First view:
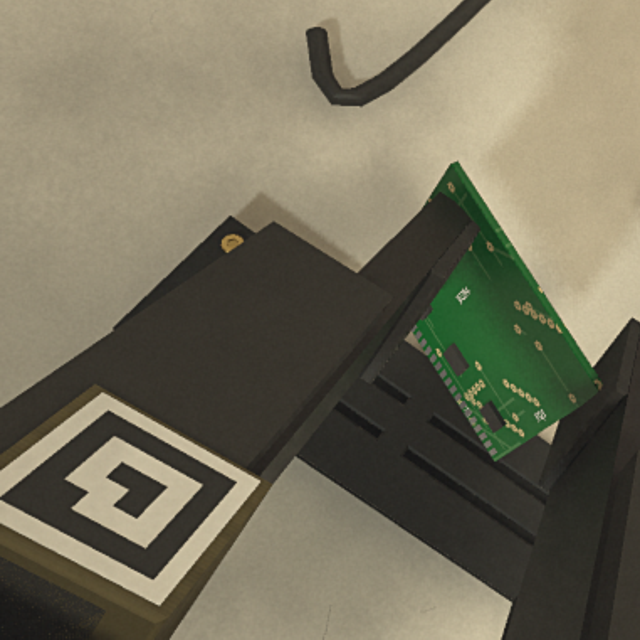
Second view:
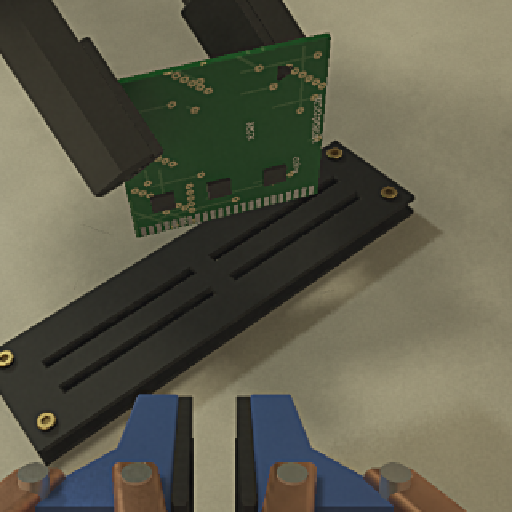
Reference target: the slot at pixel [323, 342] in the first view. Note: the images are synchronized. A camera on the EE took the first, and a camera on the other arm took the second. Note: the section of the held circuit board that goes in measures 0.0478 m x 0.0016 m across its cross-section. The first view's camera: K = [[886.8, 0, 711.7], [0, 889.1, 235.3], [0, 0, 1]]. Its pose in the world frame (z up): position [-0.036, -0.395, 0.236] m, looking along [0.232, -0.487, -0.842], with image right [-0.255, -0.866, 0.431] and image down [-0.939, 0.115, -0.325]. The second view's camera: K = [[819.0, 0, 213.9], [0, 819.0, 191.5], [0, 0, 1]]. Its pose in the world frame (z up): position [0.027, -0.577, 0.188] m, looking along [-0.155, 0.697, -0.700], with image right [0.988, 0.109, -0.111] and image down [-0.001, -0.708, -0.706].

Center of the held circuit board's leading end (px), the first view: (438, 367)
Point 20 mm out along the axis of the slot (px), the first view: (329, 321)
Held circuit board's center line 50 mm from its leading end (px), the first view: (520, 283)
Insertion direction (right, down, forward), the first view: [-0.43, 0.33, 0.84]
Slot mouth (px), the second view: (298, 234)
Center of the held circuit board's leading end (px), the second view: (227, 213)
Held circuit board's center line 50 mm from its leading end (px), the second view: (219, 72)
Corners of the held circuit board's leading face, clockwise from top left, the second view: (137, 233), (313, 189), (315, 194), (138, 238)
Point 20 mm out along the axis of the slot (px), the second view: (295, 186)
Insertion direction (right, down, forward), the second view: [0.11, 0.71, 0.70]
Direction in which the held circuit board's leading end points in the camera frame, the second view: [0.05, 0.60, 0.80]
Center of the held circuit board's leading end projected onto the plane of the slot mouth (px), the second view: (237, 285)
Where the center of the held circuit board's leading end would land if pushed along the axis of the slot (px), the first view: (418, 391)

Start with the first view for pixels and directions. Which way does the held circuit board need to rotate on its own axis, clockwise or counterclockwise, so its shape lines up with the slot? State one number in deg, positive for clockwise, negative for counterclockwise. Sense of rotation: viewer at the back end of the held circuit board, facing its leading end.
-22.0

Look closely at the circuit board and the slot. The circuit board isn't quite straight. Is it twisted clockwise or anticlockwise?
clockwise

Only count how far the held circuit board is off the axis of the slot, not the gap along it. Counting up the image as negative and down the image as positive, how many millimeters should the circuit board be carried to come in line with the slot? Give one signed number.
-10 mm

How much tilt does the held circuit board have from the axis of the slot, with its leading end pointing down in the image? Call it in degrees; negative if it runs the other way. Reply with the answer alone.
6.4

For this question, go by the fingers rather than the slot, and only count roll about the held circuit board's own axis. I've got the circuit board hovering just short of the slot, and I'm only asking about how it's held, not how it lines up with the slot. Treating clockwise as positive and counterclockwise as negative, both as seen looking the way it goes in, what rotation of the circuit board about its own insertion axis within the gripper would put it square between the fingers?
-25.7°

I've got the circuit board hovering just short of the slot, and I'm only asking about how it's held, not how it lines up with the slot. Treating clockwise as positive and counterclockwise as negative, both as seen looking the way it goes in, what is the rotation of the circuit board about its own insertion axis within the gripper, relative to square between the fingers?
25.7°

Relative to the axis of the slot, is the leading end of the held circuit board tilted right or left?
Left

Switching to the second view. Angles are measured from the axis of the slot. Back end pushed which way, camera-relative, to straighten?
Away from the camera.
